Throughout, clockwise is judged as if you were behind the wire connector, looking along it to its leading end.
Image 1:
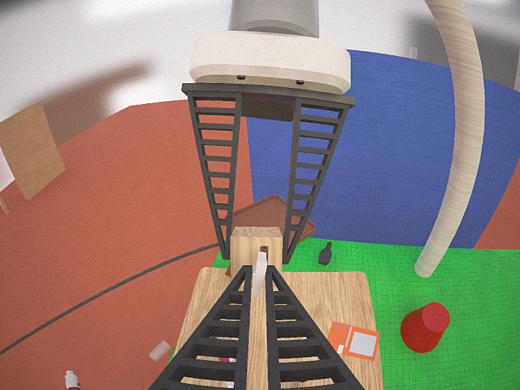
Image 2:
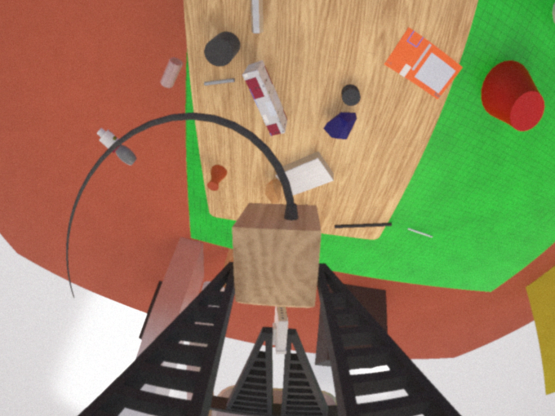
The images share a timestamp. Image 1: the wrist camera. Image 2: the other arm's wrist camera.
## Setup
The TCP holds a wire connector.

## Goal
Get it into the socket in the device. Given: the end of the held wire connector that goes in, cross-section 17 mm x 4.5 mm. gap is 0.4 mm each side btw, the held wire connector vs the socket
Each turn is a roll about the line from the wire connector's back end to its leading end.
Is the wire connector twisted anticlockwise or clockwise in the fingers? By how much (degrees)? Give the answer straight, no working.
10° clockwise
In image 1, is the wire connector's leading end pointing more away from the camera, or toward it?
away
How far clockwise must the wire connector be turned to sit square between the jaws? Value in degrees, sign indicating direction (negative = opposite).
-10
